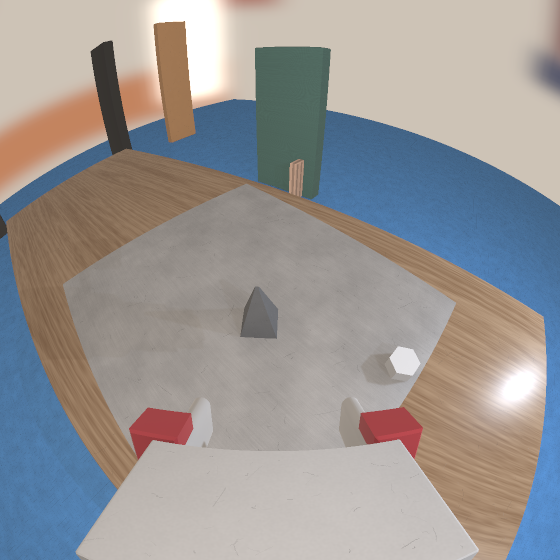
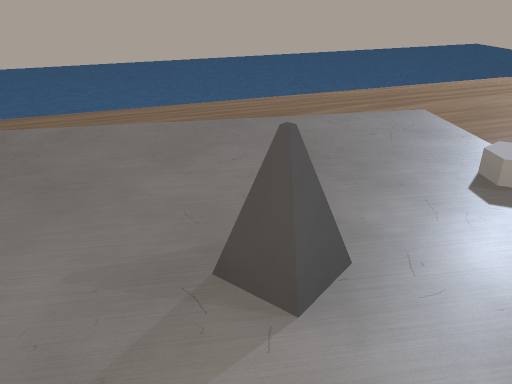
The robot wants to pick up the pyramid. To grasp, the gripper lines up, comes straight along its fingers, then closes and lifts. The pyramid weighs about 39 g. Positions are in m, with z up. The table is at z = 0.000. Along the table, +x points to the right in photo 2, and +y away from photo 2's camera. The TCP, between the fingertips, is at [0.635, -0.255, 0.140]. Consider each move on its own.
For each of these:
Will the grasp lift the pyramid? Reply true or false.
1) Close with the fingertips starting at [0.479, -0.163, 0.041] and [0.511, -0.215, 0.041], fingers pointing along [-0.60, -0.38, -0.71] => true
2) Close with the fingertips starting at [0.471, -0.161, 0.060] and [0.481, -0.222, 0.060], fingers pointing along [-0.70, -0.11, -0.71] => false
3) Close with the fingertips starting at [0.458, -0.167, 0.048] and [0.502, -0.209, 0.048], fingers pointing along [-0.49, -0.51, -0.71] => true
